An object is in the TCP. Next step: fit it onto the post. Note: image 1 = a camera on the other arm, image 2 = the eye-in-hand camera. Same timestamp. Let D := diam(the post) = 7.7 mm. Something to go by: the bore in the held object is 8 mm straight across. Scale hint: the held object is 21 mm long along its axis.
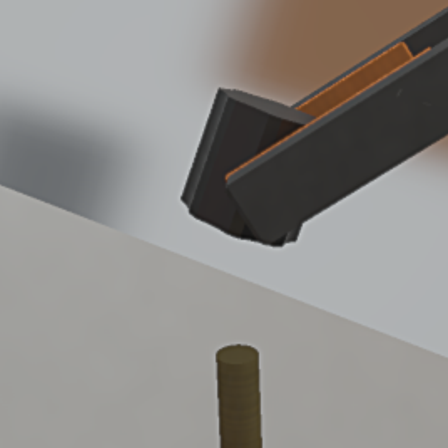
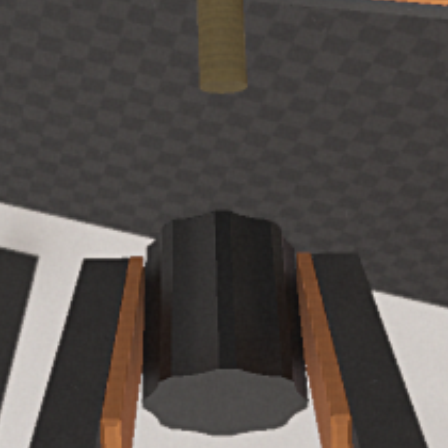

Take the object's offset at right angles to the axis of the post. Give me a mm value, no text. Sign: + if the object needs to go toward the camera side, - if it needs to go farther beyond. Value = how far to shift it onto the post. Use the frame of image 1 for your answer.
1.4
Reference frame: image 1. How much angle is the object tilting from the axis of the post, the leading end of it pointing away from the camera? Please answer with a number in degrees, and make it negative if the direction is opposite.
1
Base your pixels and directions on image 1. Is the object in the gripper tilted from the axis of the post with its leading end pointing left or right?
Left
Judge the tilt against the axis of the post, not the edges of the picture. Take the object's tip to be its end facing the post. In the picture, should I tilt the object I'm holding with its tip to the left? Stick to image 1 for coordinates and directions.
No
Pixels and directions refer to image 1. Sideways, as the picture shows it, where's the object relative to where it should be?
Too far right
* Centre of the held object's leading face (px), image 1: (237, 220)
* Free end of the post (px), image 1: (237, 353)
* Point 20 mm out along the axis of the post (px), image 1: (232, 244)
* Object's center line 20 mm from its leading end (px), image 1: (276, 112)
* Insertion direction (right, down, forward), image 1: [0.04, 0.99, 0.14]
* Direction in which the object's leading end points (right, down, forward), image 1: [-0.32, 0.93, 0.15]
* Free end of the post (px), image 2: (223, 86)
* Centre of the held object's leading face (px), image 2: (219, 248)
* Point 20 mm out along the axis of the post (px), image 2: (228, 220)
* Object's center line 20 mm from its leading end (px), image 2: (224, 398)
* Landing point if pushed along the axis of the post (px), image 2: (214, 85)
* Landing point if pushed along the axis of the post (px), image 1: (243, 350)
